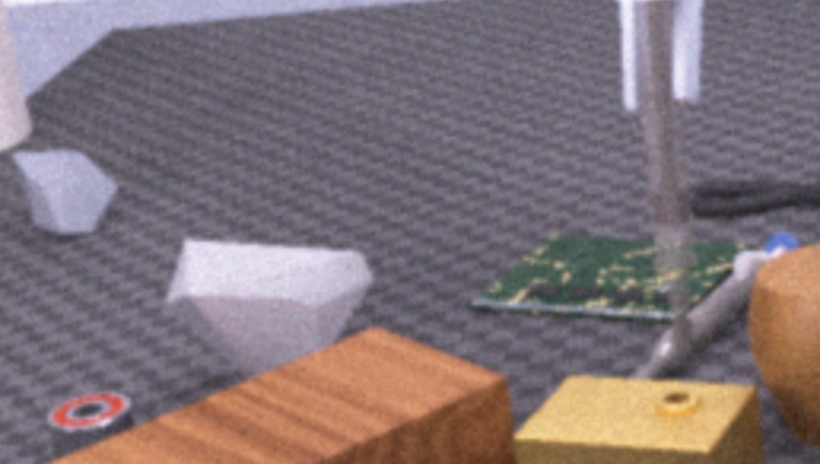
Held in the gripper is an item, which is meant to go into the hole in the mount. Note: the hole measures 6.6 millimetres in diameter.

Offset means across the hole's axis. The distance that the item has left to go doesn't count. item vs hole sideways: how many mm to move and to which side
2.9 mm, left

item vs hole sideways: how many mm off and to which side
2.9 mm, right

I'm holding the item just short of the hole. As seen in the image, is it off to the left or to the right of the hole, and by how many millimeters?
To the right, 2.9 mm

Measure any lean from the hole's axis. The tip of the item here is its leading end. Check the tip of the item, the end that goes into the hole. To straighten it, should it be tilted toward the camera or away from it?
Away from it
